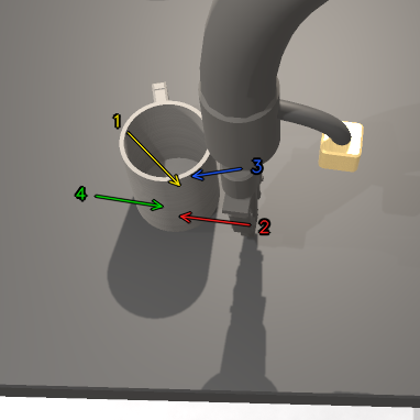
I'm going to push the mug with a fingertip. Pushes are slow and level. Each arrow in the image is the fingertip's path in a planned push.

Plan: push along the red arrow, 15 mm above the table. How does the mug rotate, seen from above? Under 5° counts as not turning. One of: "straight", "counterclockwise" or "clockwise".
clockwise
